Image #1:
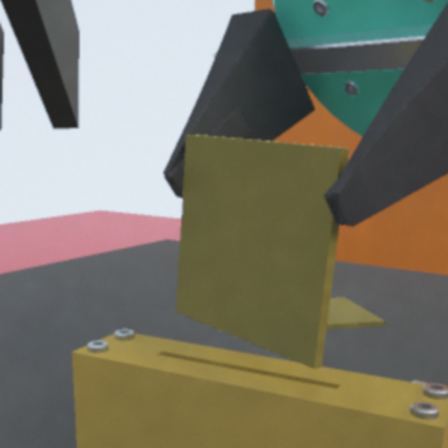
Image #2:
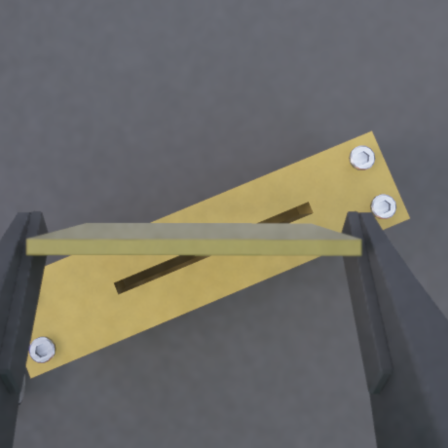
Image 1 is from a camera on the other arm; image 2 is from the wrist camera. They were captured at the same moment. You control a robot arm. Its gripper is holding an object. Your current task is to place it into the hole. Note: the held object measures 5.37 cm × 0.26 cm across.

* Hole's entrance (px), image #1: (242, 368)
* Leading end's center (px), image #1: (240, 337)
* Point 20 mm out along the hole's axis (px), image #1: (244, 297)
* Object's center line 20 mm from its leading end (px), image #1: (247, 261)
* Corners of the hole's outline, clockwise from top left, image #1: (156, 354), (162, 351), (341, 384), (337, 389)
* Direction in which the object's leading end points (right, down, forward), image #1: [-0.06, 0.95, 0.29]
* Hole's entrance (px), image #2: (214, 247)
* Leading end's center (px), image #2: (198, 228)
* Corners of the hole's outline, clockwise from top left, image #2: (113, 282), (308, 201), (313, 213), (118, 294)
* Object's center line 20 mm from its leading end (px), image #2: (196, 234)
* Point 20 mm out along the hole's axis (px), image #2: (218, 251)
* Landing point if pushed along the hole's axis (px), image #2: (197, 228)
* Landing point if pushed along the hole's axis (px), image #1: (239, 377)

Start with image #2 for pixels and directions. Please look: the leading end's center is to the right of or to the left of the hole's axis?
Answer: Left

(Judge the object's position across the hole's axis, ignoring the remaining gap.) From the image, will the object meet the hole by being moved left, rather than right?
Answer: No

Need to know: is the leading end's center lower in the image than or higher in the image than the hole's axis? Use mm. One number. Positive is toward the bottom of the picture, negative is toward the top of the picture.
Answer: -5.0

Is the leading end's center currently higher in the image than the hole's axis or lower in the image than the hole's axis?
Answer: Higher

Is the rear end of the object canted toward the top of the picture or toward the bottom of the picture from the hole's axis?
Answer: Down

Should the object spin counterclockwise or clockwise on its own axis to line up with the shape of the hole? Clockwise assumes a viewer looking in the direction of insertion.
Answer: Counterclockwise

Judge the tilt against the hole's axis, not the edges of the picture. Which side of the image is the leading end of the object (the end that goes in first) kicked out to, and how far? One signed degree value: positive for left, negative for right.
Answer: -2.0°

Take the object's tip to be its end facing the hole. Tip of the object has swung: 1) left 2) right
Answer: 2

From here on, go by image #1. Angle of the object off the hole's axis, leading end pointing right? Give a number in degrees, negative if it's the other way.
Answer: -3.6

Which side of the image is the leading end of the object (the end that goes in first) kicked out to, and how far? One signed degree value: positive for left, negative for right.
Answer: 3.6°
